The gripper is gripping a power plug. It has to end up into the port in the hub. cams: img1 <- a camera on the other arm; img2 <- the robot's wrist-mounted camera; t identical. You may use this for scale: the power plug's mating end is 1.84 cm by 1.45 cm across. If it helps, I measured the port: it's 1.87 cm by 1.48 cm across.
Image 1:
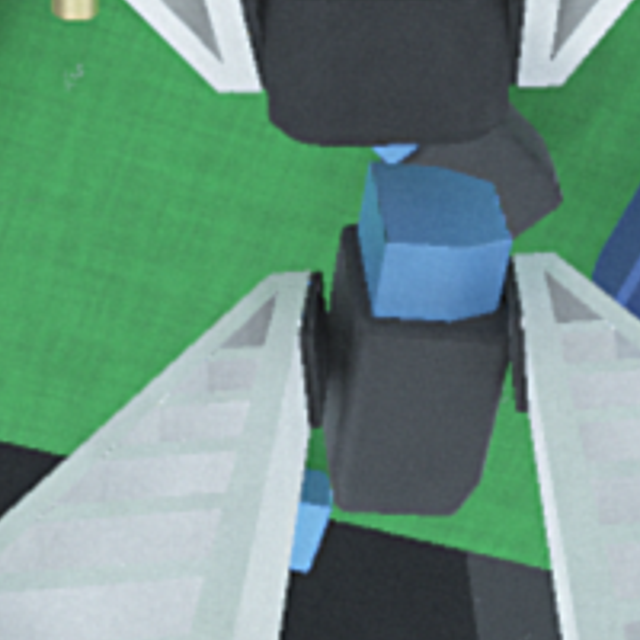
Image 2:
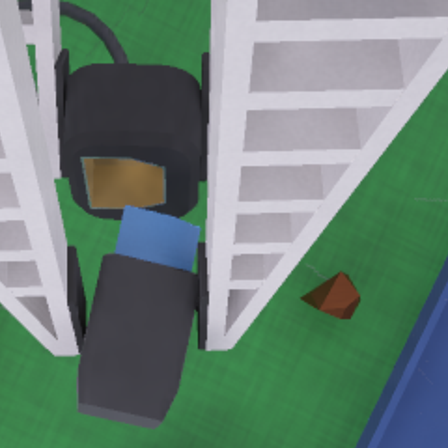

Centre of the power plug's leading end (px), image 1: (440, 205)
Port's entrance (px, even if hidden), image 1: (376, 109)
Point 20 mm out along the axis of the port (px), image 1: (381, 274)
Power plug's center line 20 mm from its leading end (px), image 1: (411, 349)
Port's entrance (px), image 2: (125, 184)
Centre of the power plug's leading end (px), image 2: (159, 227)
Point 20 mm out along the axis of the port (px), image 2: (121, 278)
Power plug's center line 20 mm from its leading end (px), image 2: (137, 328)
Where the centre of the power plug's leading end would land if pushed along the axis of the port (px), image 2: (161, 177)
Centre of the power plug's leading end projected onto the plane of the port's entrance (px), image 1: (439, 115)

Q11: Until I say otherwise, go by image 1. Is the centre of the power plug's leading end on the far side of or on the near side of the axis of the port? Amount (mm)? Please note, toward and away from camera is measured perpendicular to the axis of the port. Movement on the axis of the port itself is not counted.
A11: 3.0 mm to the near side

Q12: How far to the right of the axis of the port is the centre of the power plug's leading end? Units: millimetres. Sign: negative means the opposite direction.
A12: 7.0

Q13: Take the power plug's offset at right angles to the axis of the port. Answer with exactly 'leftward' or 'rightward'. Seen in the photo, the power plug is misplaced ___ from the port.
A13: rightward

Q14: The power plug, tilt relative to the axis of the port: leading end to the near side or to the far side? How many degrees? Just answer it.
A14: 11° to the near side

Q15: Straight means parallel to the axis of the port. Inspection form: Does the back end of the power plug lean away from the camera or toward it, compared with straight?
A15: The back end leans 11° away from the camera.

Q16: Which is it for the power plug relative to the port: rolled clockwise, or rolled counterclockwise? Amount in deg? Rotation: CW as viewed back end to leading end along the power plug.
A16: 8° clockwise

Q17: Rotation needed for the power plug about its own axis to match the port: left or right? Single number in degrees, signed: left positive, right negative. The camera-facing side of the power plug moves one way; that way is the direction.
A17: 8

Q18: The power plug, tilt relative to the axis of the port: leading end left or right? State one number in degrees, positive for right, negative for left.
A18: 11

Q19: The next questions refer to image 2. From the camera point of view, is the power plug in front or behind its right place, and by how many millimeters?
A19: In front, 3.2 mm

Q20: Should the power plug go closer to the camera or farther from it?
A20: Farther
